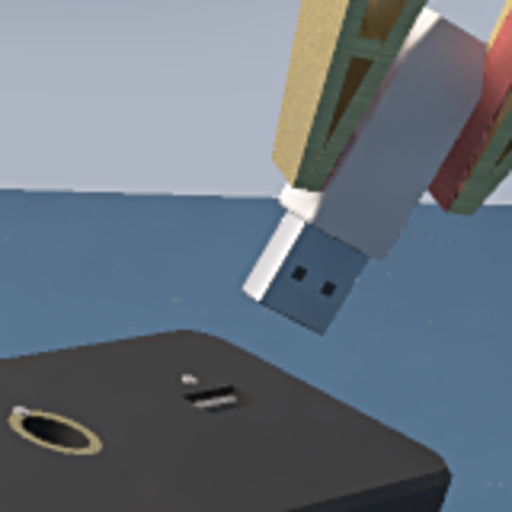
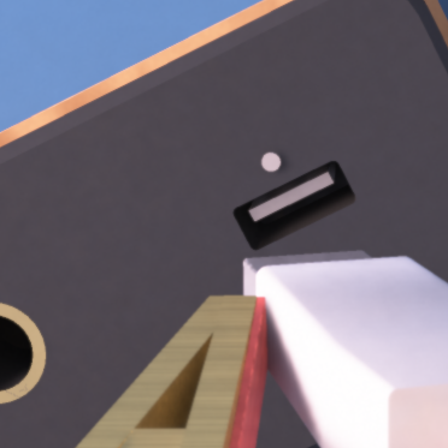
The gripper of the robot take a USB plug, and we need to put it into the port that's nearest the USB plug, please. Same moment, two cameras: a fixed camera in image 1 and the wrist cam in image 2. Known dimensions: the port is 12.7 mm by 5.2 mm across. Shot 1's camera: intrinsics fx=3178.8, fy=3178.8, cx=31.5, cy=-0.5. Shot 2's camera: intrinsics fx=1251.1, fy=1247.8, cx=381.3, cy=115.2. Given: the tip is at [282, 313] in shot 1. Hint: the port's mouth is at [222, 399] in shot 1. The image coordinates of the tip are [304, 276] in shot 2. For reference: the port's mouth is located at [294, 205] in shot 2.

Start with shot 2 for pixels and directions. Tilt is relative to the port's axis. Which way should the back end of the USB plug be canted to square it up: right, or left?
It should be canted left.
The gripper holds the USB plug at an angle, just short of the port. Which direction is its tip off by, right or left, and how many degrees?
Left, 16.5 degrees
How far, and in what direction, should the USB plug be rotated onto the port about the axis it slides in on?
26.5 degrees counterclockwise
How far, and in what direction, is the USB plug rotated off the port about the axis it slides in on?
26.5 degrees clockwise
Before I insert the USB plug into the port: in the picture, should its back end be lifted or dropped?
Dropped
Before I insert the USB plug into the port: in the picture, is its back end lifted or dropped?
Lifted
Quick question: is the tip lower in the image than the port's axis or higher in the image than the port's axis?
Lower
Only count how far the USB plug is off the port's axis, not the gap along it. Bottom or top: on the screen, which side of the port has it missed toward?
bottom
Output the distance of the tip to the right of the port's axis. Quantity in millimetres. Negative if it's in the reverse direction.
+1.9
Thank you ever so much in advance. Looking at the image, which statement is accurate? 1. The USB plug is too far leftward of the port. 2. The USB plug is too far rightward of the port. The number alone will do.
2
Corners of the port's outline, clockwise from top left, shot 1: [179, 395], [232, 385], [264, 402], [211, 413]
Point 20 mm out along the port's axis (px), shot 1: [269, 257]
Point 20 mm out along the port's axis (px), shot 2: [279, 253]
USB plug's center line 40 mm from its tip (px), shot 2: [440, 409]
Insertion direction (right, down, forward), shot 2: [0.00, -0.15, 0.99]
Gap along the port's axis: 14.1 mm
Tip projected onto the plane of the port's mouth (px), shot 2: [312, 240]
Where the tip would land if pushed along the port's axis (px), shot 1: [248, 413]
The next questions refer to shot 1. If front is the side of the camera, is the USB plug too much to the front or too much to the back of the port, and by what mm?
Too much to the front, 2.0 mm.
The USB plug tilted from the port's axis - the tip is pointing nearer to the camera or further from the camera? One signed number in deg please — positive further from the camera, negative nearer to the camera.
-11.9
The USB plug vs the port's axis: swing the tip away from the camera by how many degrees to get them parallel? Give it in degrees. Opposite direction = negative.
+11.9
